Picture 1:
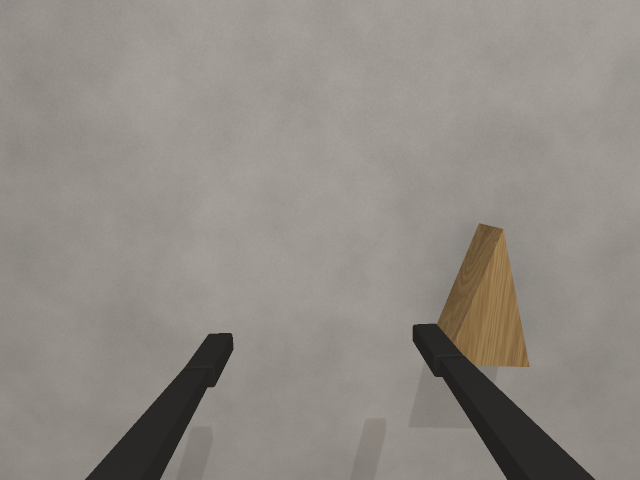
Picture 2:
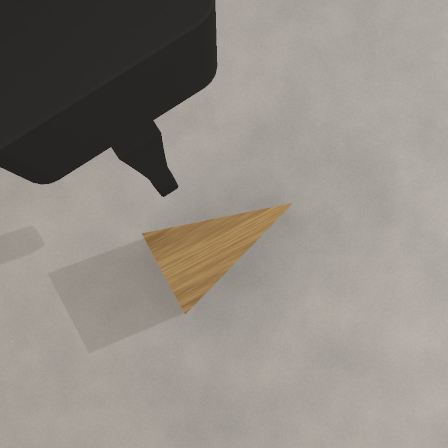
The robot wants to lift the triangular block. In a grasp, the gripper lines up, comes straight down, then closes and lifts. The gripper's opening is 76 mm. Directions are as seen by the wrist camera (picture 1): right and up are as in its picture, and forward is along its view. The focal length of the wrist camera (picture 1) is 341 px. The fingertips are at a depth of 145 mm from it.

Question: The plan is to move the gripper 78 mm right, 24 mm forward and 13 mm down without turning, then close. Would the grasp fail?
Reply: No

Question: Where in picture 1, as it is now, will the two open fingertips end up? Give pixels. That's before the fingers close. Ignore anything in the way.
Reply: (404, 353) and (557, 346)

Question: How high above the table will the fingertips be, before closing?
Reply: 10 mm

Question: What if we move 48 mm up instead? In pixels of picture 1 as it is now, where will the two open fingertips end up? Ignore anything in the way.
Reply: (233, 228) and (412, 220)

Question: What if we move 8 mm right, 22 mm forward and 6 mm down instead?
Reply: (260, 341) and (415, 334)

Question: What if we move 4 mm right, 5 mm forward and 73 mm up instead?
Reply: (245, 171) and (418, 164)

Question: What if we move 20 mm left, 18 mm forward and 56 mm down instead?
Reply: (201, 448) and (361, 441)
